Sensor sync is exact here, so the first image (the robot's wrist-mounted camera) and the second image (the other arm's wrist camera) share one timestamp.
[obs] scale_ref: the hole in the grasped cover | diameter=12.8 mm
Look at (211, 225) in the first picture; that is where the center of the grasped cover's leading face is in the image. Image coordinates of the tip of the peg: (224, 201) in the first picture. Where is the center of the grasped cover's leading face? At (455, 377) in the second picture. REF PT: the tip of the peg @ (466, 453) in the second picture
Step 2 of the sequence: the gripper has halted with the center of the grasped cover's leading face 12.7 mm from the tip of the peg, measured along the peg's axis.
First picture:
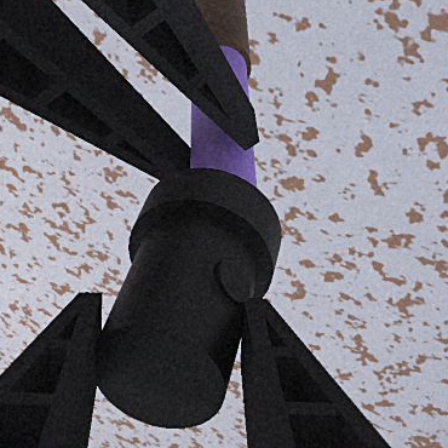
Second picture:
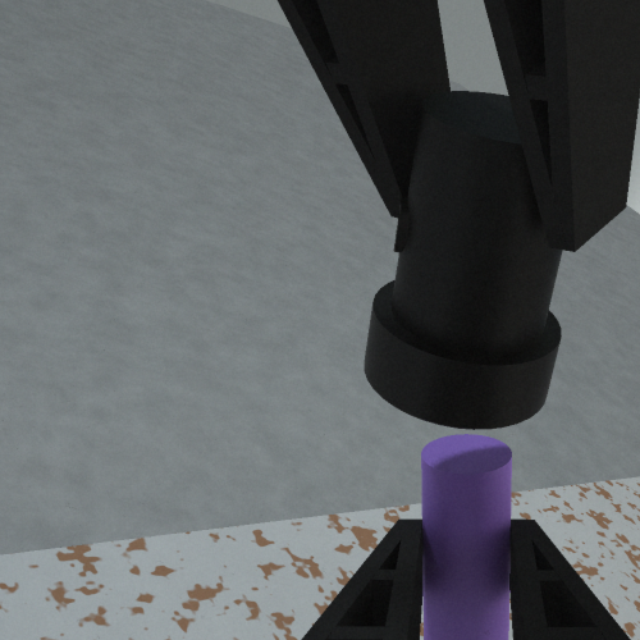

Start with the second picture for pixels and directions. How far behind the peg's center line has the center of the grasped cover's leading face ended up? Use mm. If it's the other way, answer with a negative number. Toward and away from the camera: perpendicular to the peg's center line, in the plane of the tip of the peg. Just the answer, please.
-5.4
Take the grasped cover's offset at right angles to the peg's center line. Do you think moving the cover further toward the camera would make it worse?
Yes
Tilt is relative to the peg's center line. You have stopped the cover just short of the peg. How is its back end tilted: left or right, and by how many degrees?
Right, 10°
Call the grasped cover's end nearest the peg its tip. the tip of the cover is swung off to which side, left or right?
left
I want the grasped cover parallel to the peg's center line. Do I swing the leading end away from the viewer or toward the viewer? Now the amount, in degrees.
9 deg toward
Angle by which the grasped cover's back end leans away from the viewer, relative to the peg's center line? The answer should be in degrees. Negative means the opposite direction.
-9
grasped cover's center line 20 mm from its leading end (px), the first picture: (181, 311)
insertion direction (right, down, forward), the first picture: [0.03, -0.51, 0.86]
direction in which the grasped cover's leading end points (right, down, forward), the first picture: [0.26, -0.48, 0.84]
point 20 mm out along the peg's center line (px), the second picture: (466, 307)
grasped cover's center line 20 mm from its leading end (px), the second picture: (484, 227)
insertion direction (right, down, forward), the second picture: [0.00, 0.95, 0.30]
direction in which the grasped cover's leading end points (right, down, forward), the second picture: [-0.17, 0.88, 0.44]
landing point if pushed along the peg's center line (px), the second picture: (455, 472)
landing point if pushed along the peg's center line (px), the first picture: (211, 178)
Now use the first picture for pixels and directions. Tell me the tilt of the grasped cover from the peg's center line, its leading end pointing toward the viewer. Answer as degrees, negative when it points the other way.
-2
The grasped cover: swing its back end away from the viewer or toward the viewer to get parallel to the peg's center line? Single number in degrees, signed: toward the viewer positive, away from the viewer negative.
-2
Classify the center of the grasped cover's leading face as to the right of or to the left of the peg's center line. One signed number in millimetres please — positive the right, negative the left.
-2.1
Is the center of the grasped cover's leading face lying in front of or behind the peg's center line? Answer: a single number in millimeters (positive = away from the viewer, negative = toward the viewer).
-5.1
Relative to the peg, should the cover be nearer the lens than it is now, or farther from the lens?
Farther
